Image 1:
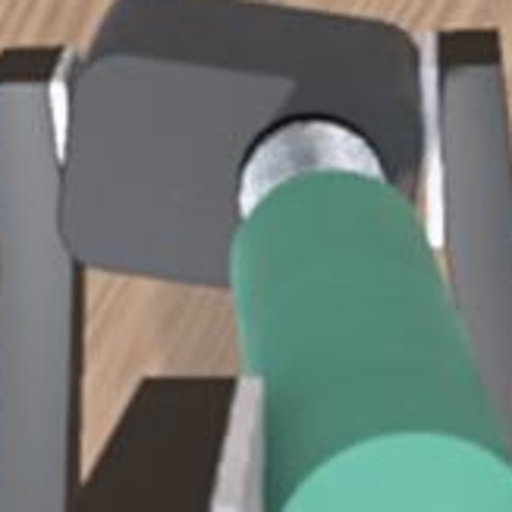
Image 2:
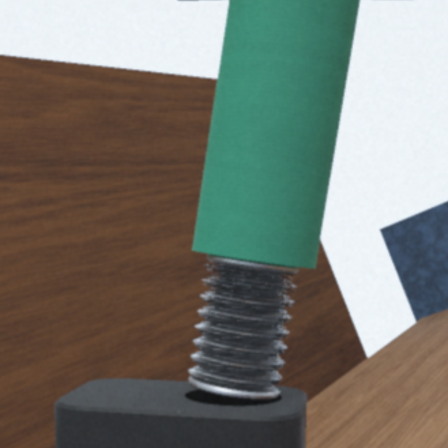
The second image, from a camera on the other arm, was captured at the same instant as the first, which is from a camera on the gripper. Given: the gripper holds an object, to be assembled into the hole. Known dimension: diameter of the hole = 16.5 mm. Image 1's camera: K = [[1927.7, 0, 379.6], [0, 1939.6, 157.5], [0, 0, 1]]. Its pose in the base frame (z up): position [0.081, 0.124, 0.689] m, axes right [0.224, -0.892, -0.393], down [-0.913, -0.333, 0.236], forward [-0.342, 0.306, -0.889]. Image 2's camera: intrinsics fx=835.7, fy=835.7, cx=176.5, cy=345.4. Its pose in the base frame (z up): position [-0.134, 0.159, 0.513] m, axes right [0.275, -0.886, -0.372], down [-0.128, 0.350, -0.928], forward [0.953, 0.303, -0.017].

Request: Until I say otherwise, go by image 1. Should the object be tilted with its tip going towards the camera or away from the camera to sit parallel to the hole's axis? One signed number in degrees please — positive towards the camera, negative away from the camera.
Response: 1

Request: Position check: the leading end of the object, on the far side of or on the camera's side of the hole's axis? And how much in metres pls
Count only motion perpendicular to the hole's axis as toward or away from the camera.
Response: Far side, 0.0002 m
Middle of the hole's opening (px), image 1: [311, 181]
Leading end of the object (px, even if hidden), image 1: [310, 185]
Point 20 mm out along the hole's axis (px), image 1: [304, 251]
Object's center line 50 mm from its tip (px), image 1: [363, 388]
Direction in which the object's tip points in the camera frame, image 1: [-0.13, -0.34, 0.93]
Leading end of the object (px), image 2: [232, 389]
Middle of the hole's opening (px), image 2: [233, 396]
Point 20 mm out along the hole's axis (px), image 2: [235, 277]
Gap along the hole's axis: 0.0011 m
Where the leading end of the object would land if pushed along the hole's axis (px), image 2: [232, 396]
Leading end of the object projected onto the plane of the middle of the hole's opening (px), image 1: [311, 182]
